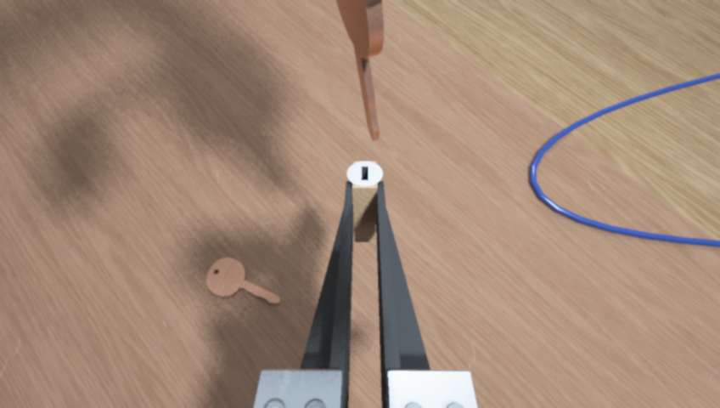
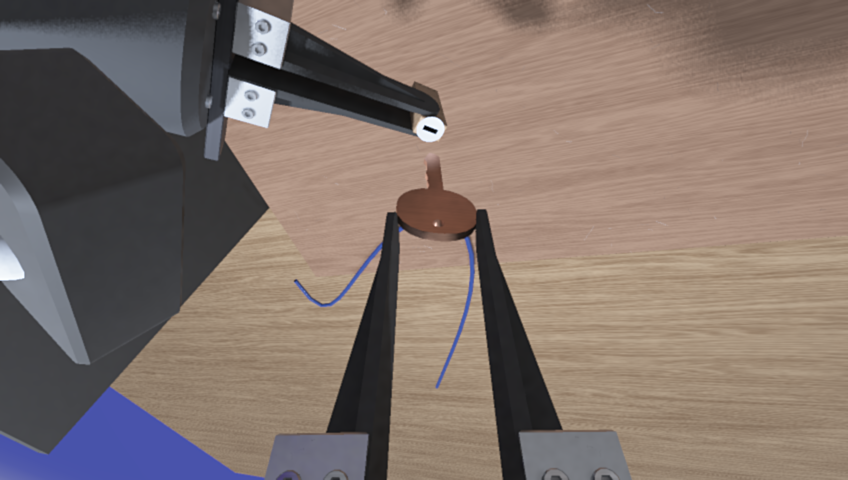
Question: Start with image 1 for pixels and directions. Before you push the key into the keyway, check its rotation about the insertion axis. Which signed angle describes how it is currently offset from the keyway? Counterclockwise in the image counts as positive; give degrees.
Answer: +19°
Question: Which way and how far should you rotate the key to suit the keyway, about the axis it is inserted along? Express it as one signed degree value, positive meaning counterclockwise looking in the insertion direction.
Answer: -19°
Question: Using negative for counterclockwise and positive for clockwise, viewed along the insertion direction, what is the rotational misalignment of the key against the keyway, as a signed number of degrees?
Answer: -19°
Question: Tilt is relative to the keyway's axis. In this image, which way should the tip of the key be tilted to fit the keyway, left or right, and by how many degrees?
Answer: Left, 7 degrees
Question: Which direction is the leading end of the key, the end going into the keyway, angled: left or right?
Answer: right
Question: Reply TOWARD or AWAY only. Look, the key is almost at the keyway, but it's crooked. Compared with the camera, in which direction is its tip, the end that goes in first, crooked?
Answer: AWAY
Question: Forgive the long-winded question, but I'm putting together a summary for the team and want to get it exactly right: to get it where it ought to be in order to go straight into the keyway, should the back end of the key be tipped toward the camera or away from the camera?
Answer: Away
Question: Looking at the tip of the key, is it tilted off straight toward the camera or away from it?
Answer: Away
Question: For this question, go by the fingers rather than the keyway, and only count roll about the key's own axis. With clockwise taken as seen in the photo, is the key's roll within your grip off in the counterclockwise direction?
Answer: No
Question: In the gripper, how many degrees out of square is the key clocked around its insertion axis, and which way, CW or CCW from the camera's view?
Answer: 9° CW
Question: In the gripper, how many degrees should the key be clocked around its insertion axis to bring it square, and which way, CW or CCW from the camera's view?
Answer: 9° CCW
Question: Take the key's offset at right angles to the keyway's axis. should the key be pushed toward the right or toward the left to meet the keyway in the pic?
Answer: toward the left
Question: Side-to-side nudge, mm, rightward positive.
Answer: -3.3 mm
